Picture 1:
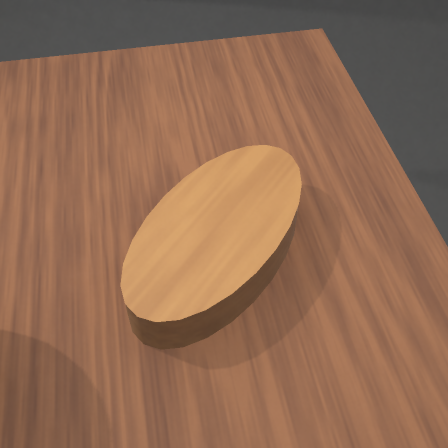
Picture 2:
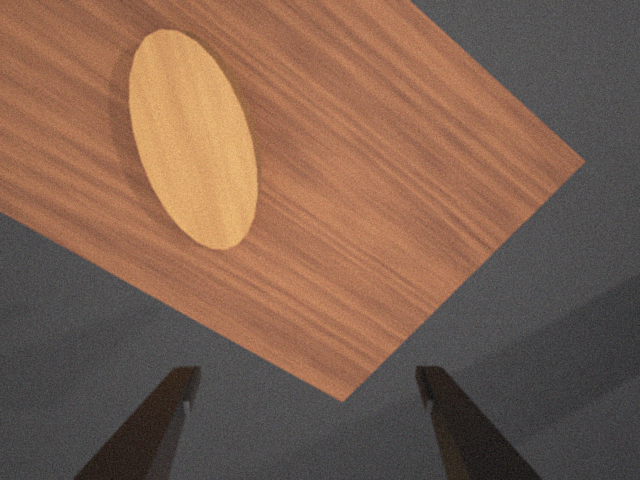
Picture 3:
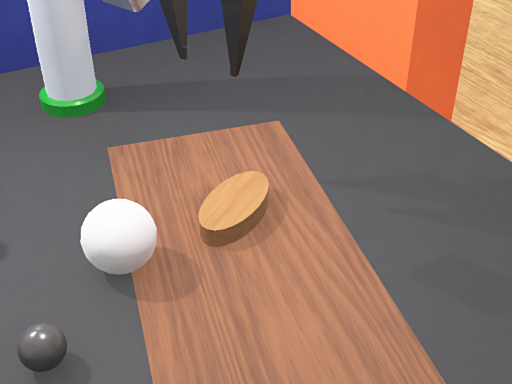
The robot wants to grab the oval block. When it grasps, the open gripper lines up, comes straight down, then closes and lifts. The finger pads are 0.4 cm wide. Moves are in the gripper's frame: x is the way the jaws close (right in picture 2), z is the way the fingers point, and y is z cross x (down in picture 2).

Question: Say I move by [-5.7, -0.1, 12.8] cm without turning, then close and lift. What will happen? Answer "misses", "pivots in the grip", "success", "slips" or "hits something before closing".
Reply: success
